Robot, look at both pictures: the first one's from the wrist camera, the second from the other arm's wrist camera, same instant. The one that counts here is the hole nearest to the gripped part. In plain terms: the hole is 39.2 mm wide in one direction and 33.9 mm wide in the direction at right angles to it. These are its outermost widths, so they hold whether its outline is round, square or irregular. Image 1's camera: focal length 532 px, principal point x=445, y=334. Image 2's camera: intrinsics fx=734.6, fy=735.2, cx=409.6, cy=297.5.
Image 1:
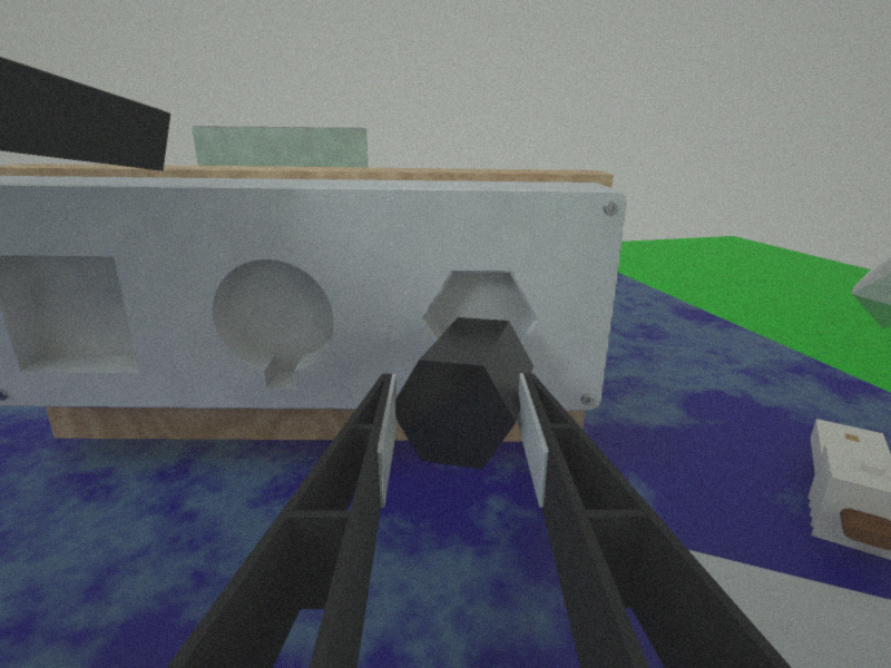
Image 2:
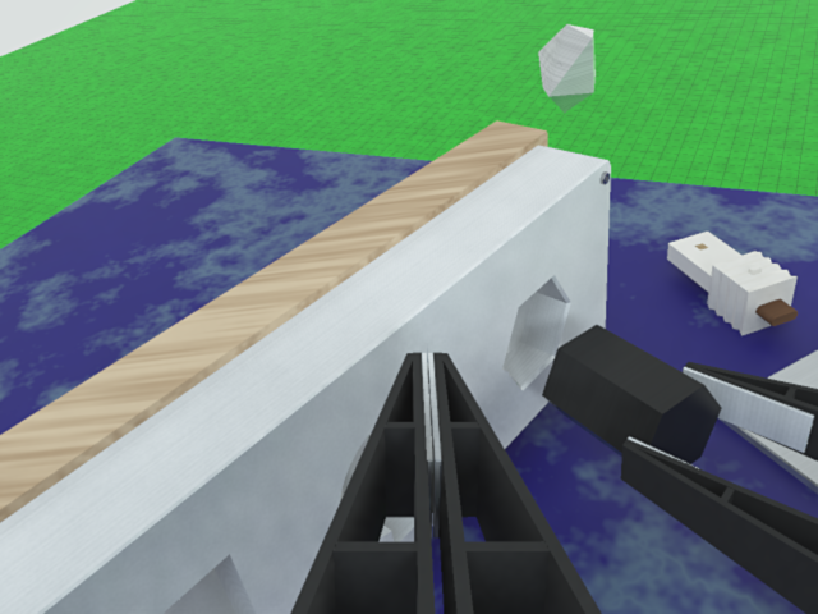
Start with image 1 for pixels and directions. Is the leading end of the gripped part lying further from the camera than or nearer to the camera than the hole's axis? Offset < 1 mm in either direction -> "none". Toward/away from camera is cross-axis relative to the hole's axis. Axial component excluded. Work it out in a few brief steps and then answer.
Image 1: leading end at x=482, y=361, hole at x=479, y=320
Image 2: leading end at x=580, y=370, hole at x=538, y=333
Let g be the gap along the axis, d the offset away from image 1's camera, and s the offset to the right in image 1
s ≈ -1.7 mm
In image 1 it looks 13.5 mm out along the axis: 0.34 g + 0.94 d + 0.01 s = 13.5
In image 2 it looks 17.1 mm out along the axis: 0.9 g + 0.36 d + 0.24 s = 17.1
Solving: g = 16.0 mm, d = 8.6 mm
Answer: further
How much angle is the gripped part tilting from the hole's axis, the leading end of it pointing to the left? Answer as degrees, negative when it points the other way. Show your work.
Leading end at x=482, y=361
30 mm back along its center line: x=461, y=397
If it were straight, that would be at x=489, y=405
The difference has a component of 26.8 px to the left
At about 3.59 px/mm, that's 26.8 / 3.59 = 7.5 mm
Its back end leans asin(7.5 / 30) = 14° that way, so its leading end points to the right
Answer: -14
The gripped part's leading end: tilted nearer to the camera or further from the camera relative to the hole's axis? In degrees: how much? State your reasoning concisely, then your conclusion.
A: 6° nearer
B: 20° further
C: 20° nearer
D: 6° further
Leading end at x=482, y=361
30 mm back along its center line: x=461, y=397
If it were straight, that would be at x=489, y=405
The difference has a component of 10.6 px nearer to the camera
At about 3.18 px/mm, that's 10.6 / 3.18 = 3.3 mm
Its back end leans asin(3.3 / 30) = 6° that way, so its leading end points further from the camera
Answer: D
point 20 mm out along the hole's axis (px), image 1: x=484, y=341
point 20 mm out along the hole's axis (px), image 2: x=591, y=355
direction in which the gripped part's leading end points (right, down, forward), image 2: [-0.54, -0.38, 0.75]
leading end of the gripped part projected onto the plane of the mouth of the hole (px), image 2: x=539, y=353
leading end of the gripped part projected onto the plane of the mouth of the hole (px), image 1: x=479, y=342
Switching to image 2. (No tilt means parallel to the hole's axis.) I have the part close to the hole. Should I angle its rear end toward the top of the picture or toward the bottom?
Top
